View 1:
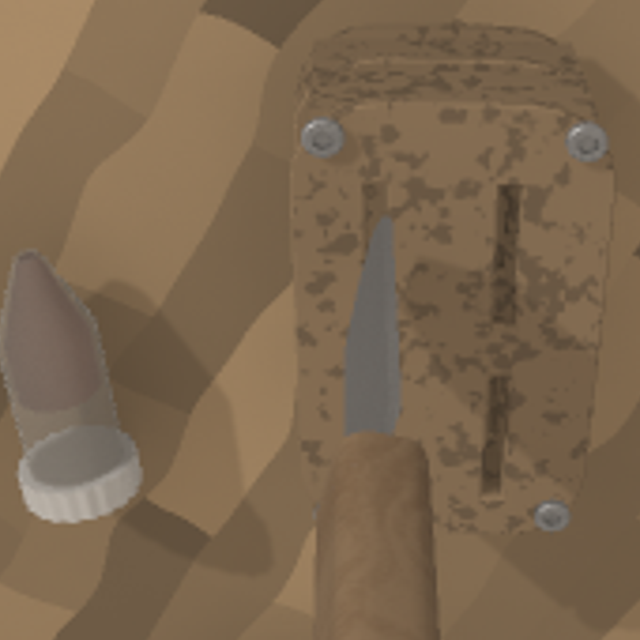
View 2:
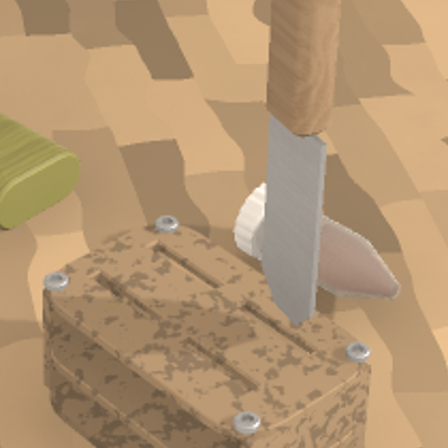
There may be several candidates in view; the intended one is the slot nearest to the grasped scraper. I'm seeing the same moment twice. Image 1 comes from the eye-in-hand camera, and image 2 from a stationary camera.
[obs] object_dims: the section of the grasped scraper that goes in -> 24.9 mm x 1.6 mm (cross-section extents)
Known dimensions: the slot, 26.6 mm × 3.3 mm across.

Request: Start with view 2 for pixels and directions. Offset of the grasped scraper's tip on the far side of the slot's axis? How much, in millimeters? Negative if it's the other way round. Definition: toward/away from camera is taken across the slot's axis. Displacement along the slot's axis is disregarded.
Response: -0.1
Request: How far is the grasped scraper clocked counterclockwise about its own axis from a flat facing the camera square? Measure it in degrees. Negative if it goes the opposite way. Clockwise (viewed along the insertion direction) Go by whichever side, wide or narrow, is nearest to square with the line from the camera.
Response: 33.4
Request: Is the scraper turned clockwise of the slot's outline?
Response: Yes.
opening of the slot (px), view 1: (377, 257)
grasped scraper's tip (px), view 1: (367, 261)
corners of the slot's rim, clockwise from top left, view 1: (366, 186), (387, 186), (387, 325), (367, 325)
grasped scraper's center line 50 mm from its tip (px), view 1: (370, 432)
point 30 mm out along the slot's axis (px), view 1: (380, 349)
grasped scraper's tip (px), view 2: (286, 313)
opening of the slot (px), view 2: (275, 327)
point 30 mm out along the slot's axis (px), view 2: (281, 237)
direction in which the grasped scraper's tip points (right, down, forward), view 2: [-0.06, 0.88, 0.47]
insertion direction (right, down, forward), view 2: [-0.06, 0.88, 0.47]
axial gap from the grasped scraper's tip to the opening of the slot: 4.9 mm
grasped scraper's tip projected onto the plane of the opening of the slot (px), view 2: (285, 328)
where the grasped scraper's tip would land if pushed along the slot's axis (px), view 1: (367, 247)
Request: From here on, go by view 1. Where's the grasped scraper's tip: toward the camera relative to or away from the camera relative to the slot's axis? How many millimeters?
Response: toward, 2.0 mm
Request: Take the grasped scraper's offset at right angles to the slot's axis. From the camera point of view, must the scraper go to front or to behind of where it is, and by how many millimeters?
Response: To behind, 2.0 mm
